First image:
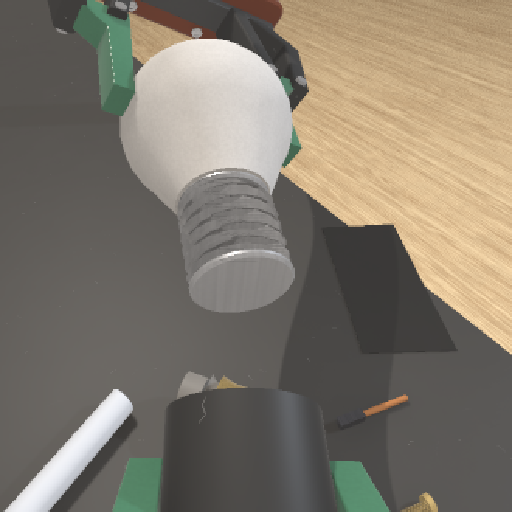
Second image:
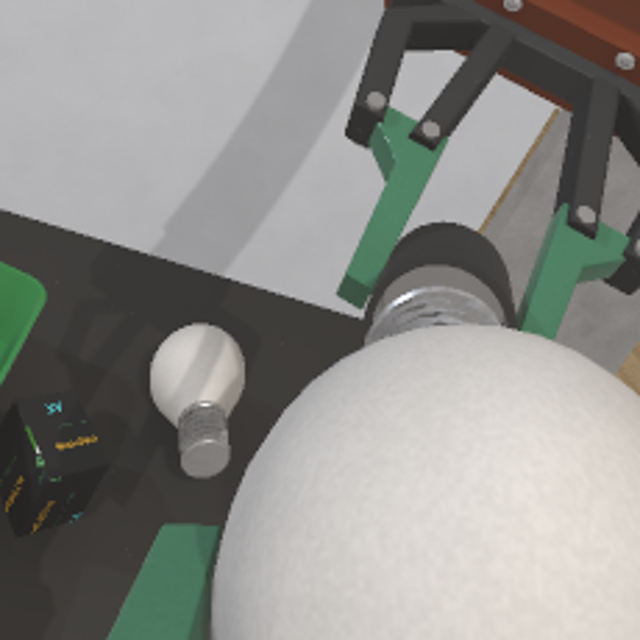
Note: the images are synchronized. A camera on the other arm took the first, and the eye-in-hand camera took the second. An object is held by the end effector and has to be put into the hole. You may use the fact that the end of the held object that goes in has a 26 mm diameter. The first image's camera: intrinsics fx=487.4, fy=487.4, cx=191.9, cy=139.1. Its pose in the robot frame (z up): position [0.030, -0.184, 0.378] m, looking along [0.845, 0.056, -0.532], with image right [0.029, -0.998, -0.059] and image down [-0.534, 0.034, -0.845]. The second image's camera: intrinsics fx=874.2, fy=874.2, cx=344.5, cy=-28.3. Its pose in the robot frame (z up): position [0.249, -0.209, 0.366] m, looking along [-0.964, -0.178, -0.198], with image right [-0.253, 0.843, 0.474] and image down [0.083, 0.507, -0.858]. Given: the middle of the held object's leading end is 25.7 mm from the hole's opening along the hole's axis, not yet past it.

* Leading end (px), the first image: (242, 286)
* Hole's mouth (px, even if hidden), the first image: (242, 414)
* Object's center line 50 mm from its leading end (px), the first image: (209, 142)
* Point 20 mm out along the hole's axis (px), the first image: (237, 317)
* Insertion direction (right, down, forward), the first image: [-0.02, 0.71, -0.71]
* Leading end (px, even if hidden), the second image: (438, 357)
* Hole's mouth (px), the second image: (439, 335)
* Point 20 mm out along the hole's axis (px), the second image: (436, 370)
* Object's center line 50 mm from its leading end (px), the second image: (468, 554)
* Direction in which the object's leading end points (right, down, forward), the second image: [0.04, 0.00, 1.00]
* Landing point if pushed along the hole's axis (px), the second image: (442, 315)
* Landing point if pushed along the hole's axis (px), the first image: (250, 408)
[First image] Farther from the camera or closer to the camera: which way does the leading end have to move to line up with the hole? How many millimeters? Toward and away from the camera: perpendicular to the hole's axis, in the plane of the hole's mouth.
Farther, 3.6 mm
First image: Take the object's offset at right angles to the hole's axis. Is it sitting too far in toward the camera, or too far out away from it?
Too far in toward the camera
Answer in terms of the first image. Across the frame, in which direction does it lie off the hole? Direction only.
right
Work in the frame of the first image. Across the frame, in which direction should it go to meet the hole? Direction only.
left
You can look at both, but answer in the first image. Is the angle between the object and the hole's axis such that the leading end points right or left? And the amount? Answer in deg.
Right, 8.5 degrees
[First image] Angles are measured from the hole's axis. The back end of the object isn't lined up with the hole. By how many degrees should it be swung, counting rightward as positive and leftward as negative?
+8.5°
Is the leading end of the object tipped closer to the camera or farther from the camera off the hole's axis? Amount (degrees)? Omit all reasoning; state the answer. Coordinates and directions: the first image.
Closer, 2.2 degrees
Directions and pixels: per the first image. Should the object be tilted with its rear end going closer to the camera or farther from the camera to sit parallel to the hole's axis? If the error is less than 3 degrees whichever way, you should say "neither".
neither
